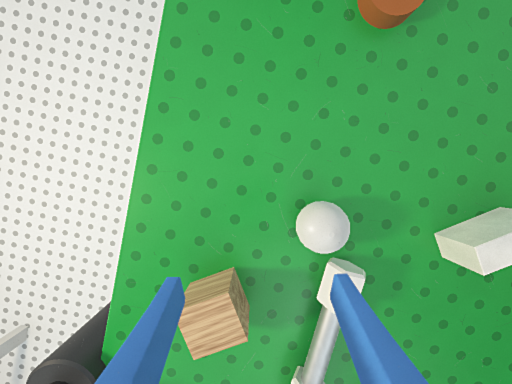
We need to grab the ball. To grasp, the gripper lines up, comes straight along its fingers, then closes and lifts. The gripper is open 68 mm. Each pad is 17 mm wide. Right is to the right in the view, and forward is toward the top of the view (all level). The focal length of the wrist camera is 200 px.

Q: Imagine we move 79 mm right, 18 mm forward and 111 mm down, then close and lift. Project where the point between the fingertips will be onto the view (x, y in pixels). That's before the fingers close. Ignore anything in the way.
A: (335, 206)

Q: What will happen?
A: It slips out as the fingers close.

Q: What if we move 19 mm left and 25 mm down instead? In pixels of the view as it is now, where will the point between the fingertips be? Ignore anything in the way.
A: (223, 262)

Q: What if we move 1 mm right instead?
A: (259, 286)

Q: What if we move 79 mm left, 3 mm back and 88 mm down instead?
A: (168, 234)

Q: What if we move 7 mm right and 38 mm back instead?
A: (272, 362)

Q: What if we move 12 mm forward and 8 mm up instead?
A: (257, 269)

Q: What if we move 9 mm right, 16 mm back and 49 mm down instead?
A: (268, 269)

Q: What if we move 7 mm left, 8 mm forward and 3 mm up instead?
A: (242, 273)

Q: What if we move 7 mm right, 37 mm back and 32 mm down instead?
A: (267, 313)
